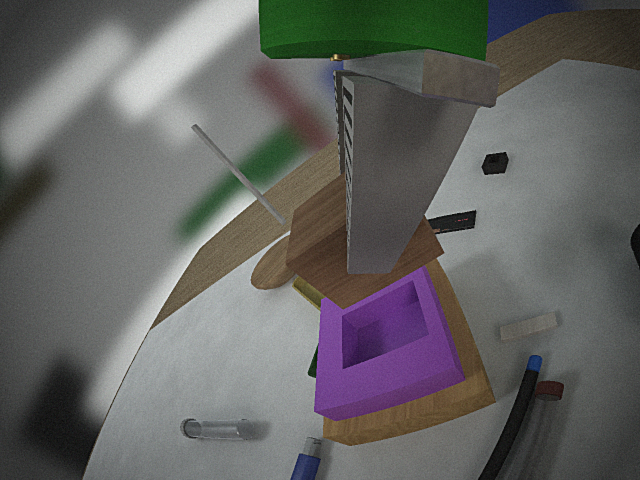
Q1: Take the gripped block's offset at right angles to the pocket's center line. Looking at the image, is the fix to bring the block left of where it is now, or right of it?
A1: The fix is to bring it left.

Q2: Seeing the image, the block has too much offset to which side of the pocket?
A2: The right

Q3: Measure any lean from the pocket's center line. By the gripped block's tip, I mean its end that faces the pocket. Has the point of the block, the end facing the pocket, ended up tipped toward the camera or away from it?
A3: Away from it

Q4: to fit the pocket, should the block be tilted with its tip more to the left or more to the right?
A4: left

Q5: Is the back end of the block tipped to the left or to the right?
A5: left

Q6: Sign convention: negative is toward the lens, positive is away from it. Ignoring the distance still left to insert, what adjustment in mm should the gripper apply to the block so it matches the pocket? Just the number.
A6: 13

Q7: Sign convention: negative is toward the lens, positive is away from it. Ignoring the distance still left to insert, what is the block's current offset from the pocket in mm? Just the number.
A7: -13
